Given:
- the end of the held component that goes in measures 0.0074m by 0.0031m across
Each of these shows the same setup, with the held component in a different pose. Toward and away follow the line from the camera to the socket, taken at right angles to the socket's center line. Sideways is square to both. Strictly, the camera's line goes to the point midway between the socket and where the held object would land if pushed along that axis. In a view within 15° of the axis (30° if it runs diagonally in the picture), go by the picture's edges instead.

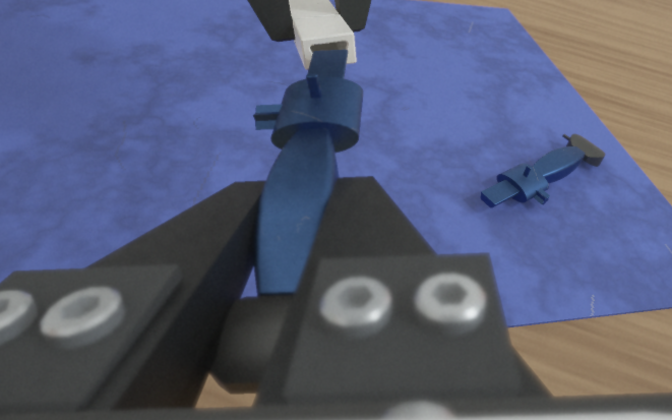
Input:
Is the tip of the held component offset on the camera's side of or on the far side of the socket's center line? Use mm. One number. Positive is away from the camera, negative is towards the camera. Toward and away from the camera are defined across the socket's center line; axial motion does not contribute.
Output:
0.1
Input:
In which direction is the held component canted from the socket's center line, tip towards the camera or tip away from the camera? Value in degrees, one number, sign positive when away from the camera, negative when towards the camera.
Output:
-3.4

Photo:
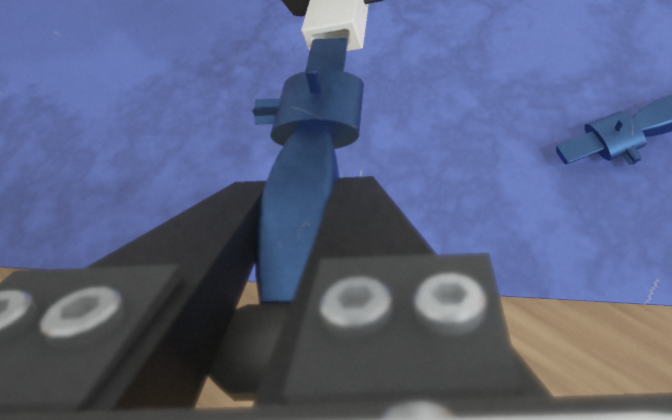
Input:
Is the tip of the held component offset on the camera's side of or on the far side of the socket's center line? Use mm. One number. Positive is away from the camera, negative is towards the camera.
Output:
0.1
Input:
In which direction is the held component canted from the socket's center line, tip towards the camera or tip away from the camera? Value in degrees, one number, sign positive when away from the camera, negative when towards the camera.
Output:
0.4

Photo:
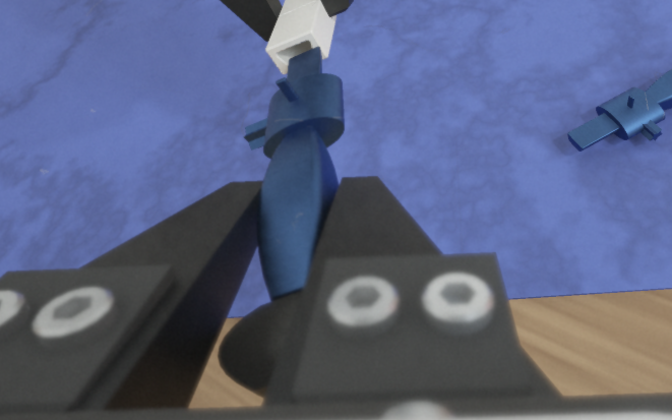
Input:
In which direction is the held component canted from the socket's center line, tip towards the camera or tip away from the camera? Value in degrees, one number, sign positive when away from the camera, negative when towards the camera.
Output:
2.8

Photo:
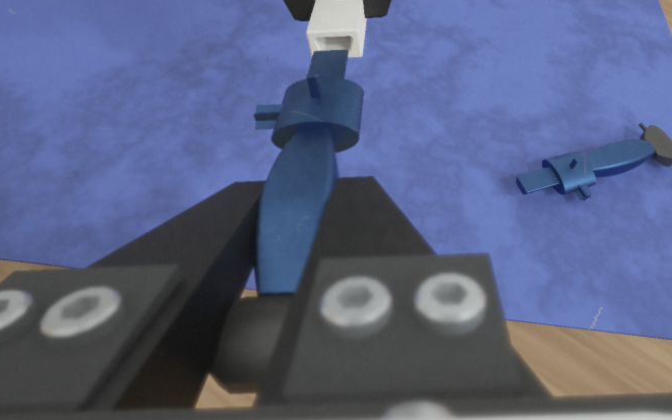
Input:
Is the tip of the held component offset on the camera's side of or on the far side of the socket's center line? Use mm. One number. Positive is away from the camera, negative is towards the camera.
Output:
-0.1
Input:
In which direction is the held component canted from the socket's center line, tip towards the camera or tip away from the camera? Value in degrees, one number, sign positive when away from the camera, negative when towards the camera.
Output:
-0.1

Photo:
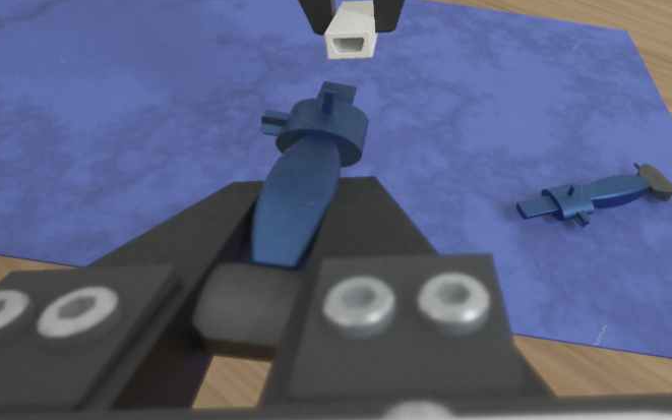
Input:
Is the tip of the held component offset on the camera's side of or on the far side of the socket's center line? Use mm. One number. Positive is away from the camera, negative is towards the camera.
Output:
3.6
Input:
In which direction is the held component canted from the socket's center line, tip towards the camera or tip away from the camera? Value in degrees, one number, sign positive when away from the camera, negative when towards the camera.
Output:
0.0

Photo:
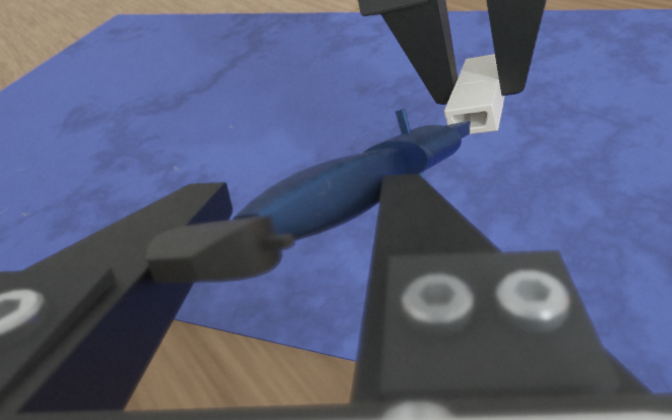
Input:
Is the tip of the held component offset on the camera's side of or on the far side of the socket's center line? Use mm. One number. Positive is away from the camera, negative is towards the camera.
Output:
0.0
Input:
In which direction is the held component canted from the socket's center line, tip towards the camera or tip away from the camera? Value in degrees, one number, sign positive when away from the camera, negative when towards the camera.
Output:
9.0

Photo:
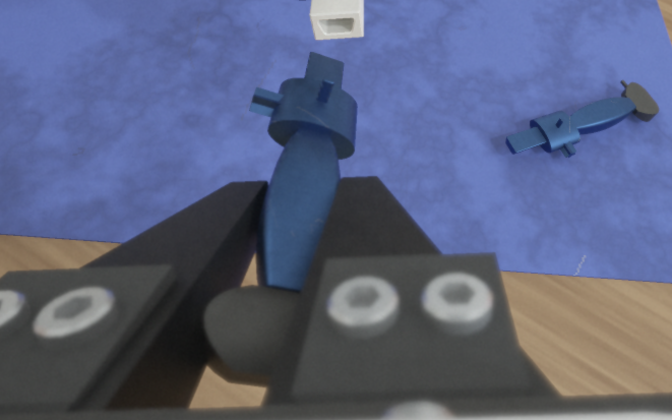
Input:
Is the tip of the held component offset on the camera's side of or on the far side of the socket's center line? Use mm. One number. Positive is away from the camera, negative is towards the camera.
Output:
1.1
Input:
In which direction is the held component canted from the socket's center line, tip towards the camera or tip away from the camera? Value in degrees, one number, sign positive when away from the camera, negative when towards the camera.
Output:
8.2

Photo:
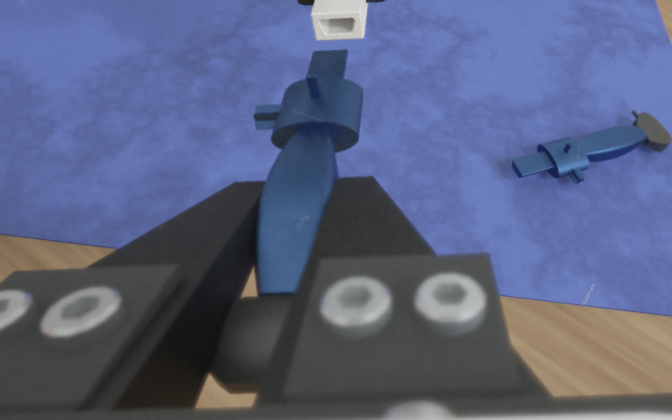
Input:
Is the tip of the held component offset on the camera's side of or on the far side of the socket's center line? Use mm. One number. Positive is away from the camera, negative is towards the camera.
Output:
0.0
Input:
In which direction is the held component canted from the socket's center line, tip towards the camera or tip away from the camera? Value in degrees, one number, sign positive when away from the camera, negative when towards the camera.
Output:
0.0
